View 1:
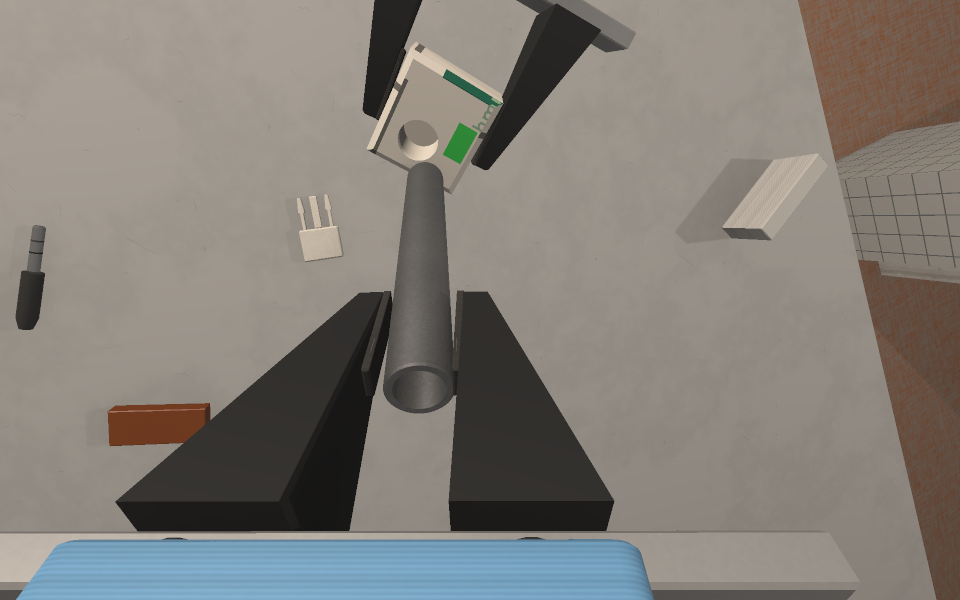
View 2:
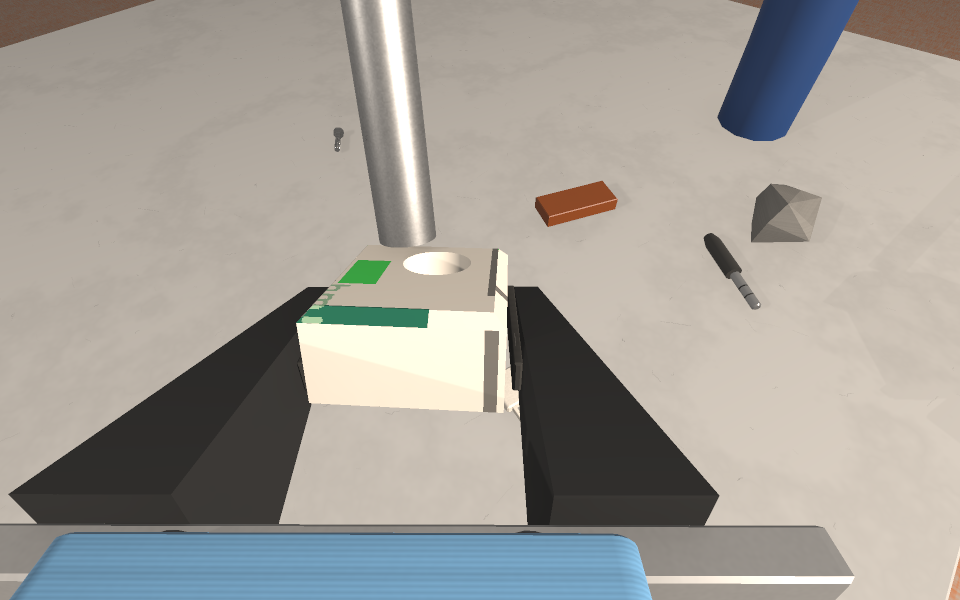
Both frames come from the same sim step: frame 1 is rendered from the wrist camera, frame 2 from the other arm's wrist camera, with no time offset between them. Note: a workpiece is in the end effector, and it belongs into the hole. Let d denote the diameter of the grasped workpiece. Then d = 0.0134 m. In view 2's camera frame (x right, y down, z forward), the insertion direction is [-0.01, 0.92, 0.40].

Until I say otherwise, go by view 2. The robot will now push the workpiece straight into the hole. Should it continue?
Not yet. Swing the workpiece's back end 5 degrees right, pivoting on its tip. Move the workpiece 6.3 mm right and 12.4 mm closer to the camera. Then slide it straight in.
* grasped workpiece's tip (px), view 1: (425, 179)
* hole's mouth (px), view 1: (418, 140)
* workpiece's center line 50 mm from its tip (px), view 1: (423, 243)
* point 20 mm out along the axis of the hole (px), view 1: (411, 158)
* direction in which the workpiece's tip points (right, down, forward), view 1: [-0.08, -0.56, 0.82]
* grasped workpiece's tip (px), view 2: (408, 237)
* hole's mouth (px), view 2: (437, 262)
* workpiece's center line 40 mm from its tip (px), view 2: (382, 47)
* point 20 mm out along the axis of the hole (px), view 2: (435, 167)
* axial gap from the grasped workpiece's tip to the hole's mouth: 1.9 mm
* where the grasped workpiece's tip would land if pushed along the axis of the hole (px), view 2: (408, 245)
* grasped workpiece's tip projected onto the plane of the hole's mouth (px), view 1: (425, 177)
